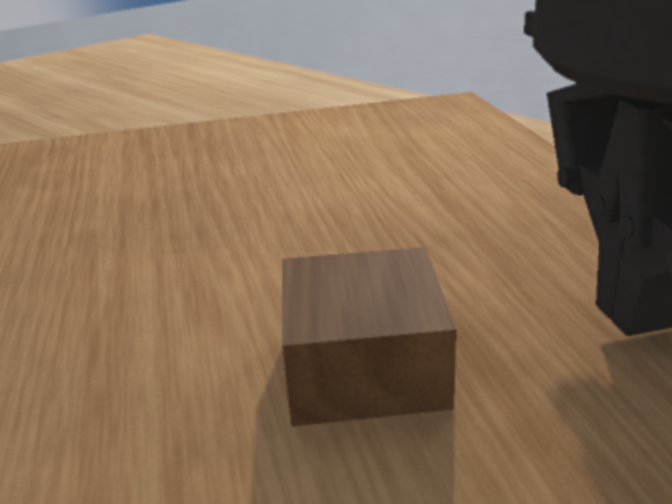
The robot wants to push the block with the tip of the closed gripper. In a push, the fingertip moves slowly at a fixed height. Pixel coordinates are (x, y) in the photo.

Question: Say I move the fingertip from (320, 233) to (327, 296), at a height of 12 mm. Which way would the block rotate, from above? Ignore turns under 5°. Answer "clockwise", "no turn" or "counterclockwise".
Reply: counterclockwise
